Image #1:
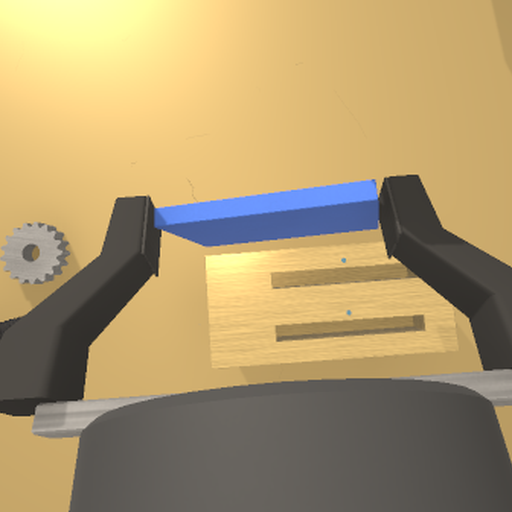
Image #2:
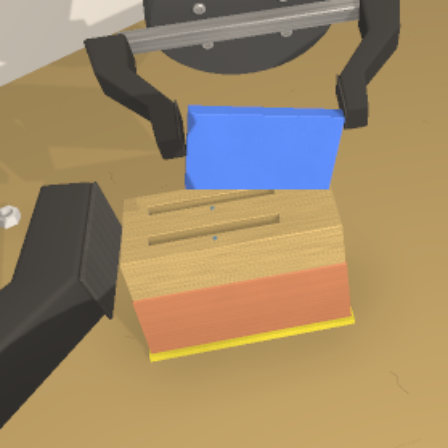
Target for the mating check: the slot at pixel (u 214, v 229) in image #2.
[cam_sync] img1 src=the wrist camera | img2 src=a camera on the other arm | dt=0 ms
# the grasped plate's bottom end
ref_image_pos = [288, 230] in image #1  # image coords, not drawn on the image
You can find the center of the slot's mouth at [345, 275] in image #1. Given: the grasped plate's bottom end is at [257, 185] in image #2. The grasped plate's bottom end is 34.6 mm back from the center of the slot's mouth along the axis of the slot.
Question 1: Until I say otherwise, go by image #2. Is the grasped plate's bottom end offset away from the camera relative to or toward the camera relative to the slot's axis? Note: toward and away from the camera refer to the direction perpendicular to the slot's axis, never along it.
toward
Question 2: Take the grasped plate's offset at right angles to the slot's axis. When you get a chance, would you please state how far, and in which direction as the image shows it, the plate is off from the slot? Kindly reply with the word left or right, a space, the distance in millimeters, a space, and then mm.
right 22.5 mm
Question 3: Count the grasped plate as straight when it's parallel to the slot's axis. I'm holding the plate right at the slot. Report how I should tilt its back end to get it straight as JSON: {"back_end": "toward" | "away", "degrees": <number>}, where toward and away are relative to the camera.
{"back_end": "away", "degrees": 7}
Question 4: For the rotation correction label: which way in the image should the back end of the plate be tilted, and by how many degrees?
Left, 13°
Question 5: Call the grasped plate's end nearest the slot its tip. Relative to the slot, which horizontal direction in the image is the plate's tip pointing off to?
Left
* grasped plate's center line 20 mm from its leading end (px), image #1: [275, 219]
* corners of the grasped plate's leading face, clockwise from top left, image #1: [206, 232], [376, 213], [378, 228], [206, 247]
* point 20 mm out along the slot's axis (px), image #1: [354, 275]
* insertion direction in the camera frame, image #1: [0.02, 0.13, 0.99]
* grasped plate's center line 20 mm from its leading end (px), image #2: [262, 149]
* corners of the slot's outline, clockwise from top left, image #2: [148, 236], [278, 213], [280, 222], [148, 245]
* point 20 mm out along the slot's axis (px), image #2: [206, 196]
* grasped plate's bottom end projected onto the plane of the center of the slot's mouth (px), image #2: [268, 245]
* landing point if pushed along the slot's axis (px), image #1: [285, 238]
